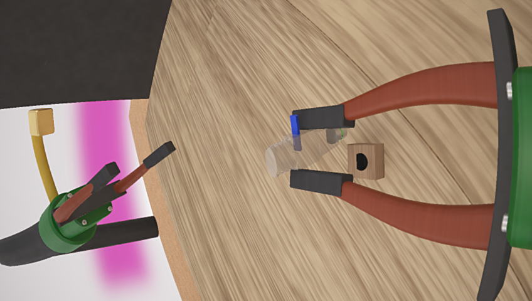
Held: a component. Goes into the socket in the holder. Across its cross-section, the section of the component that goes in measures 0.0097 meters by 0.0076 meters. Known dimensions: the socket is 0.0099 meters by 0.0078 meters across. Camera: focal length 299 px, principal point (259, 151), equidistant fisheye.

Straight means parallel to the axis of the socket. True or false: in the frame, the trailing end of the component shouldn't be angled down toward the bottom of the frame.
True
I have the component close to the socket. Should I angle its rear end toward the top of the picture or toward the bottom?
Top
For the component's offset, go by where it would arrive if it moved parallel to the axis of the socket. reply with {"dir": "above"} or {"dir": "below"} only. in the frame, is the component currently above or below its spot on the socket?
{"dir": "above"}
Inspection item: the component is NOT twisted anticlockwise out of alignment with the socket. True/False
True
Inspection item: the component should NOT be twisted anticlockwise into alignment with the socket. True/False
False
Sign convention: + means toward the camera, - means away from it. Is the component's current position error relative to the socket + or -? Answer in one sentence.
The error is -.
